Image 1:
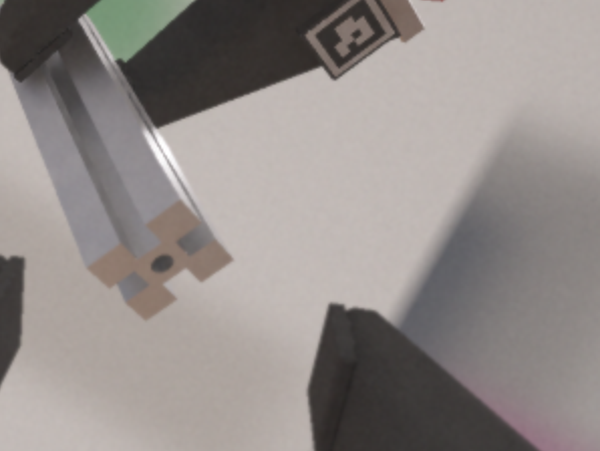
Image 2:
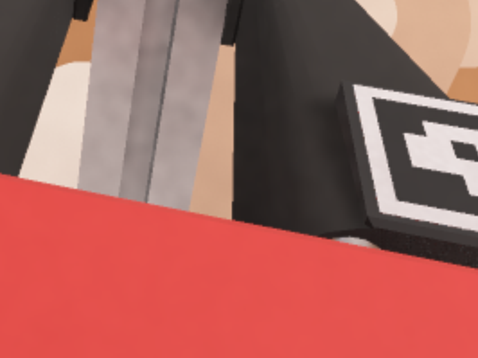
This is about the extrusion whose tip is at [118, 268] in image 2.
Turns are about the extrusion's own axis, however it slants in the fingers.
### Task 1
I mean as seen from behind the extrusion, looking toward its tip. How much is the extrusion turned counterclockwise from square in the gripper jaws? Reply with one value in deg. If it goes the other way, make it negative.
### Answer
5.5

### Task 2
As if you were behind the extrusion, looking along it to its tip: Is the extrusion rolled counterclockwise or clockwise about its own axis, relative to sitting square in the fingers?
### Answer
counterclockwise

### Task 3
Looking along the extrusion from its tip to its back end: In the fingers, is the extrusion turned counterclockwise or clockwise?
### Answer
clockwise
